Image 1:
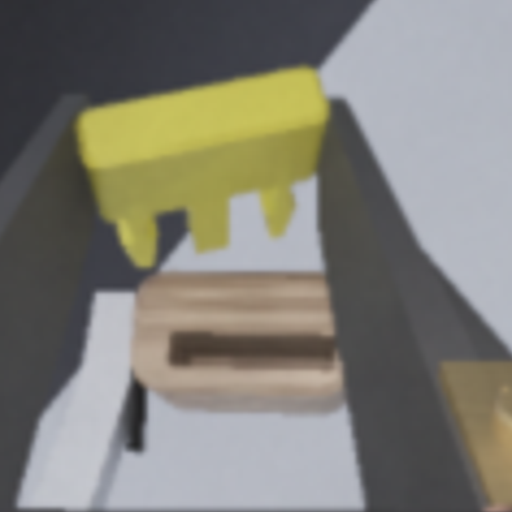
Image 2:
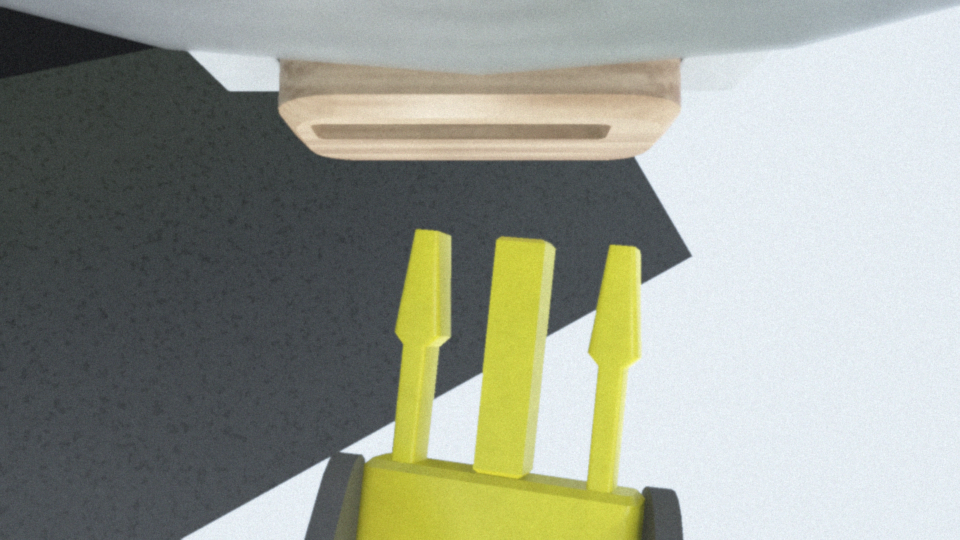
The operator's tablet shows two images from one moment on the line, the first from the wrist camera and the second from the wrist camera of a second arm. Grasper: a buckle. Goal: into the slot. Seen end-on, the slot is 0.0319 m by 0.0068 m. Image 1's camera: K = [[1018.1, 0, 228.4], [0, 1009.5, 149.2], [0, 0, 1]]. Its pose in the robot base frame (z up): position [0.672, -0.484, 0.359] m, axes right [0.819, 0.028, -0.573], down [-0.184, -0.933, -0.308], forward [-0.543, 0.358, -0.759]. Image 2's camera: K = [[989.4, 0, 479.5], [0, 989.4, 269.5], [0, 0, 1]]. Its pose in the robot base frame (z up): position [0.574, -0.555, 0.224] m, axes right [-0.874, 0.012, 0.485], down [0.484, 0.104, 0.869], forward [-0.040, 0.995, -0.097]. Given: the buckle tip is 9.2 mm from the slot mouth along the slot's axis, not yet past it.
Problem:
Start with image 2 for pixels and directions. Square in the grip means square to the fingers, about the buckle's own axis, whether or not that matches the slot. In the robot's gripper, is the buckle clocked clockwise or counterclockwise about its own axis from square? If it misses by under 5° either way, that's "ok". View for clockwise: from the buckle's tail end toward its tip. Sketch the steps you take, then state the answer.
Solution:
Across its tip, its midline runs from [422, 232] to [637, 249]
Square in the fingers, that would run from [416, 229] to [637, 251]
So it's rolled about 13° counterclockwise
So: Counterclockwise

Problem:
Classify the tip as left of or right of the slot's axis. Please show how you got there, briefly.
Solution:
Tip at [526, 240], slot at [461, 132]
Gap along the axis ≈ 9.2 mm
Pushed straight in, it lands at [526, 169]
Its miss has a component of 64.6 px right
Scale that way ≈ 8.46 px/mm
Offset = 64.6 / 8.46 = 7.6 mm
So: Right

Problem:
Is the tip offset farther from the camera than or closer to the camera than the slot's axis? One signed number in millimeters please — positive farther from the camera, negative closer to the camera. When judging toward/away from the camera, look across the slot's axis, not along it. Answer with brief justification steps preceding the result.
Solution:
Tip at [526, 240], slot at [461, 132]
Gap along the axis ≈ 9.2 mm
Pushed straight in, it lands at [526, 169]
Its miss has a component of 37.4 px farther from the camera
Scale that way ≈ 1.88 px/mm
Offset = 37.4 / 1.88 = 19.9 mm
So: 19.9

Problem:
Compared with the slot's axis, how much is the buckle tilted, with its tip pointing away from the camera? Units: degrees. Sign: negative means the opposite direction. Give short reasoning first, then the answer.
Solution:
Tip at [526, 240]
30 mm back along its center line: [502, 477]
If it were straight, that would be at [528, 480]
The difference has a component of 1.3 px farther from the camera
At about 0.86 px/mm, that's 1.3 / 0.86 = 1.5 mm
Its tail end leans asin(1.5 / 30) = 3° that way, so its tip points closer to the camera
So: -3

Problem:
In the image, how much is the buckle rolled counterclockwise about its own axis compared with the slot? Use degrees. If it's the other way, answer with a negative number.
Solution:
15
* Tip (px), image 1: [208, 236]
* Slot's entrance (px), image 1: [251, 351]
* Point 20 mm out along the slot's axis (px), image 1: [242, 330]
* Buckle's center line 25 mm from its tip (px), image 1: [206, 187]
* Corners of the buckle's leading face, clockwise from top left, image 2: [414, 229], [634, 246], [640, 251], [429, 234]
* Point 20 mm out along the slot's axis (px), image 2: [460, 316]
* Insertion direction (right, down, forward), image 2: [0.00, -0.99, 0.10]
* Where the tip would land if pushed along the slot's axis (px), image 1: [214, 249]

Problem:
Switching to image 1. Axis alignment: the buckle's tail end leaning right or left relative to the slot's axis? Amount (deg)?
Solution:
6° right

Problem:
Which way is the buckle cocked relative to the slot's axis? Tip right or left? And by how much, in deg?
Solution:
6° left
